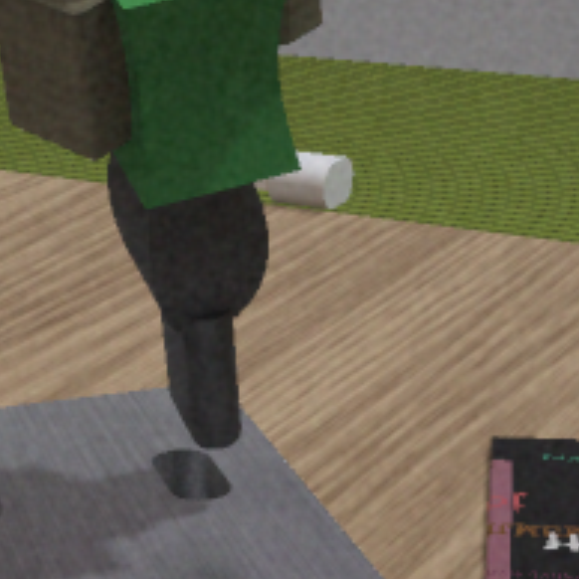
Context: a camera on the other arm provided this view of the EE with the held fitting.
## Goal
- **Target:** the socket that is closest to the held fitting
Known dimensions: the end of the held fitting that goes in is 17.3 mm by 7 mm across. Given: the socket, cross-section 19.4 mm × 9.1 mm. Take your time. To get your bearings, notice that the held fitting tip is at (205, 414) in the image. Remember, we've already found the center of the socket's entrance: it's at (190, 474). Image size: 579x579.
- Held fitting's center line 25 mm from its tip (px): (191, 266)
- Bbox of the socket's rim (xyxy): [151, 449, 231, 500]
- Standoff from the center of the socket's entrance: 11.9 mm
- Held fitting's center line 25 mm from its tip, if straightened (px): (203, 242)
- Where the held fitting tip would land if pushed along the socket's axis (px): (206, 491)

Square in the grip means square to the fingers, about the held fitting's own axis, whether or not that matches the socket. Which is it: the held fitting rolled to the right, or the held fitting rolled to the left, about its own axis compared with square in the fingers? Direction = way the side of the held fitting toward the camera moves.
Left

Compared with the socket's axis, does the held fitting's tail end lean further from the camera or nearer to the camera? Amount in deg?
16 degrees nearer

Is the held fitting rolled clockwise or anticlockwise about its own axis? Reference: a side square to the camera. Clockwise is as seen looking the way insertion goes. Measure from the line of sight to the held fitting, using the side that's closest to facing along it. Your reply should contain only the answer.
Anticlockwise

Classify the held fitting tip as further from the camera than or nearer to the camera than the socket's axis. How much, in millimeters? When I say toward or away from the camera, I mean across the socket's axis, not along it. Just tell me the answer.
6.4 mm nearer
